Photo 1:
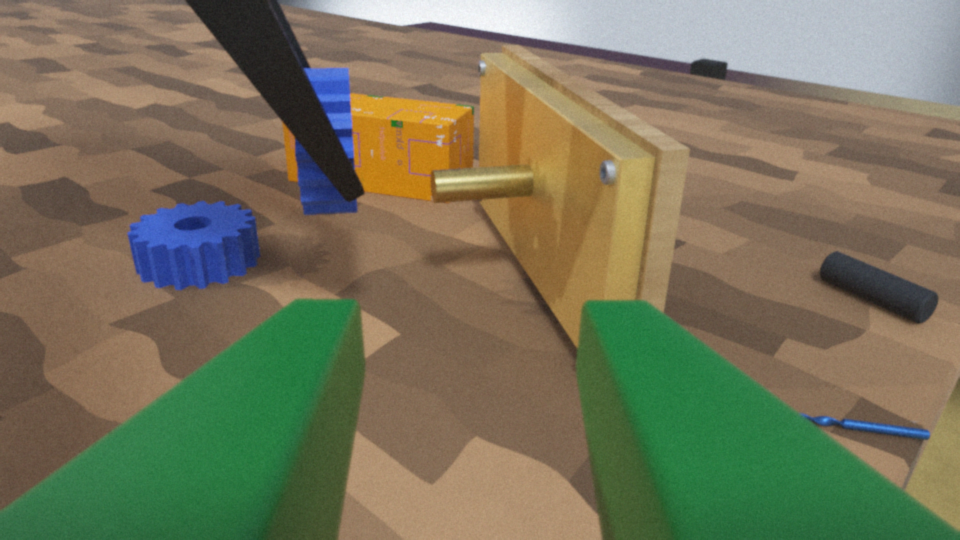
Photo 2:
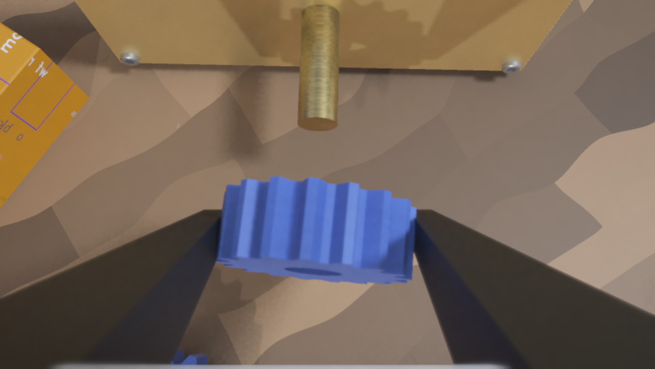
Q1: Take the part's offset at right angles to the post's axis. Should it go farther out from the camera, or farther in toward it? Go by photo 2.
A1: Farther out from the camera, 19.1 mm.
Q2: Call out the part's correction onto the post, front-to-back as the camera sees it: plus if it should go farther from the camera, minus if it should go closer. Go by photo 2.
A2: +19.1 mm
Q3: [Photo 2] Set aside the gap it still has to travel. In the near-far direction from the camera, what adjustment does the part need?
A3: Move it farther from the camera.
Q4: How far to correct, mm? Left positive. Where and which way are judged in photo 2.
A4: 1.3 mm
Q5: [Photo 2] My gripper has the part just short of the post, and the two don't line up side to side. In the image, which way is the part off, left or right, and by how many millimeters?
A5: Right, 1.3 mm
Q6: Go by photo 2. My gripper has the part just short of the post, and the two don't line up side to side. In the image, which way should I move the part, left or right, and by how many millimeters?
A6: Left, 1.3 mm
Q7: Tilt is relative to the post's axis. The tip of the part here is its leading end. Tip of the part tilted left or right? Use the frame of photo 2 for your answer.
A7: Right
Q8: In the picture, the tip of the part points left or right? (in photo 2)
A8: right
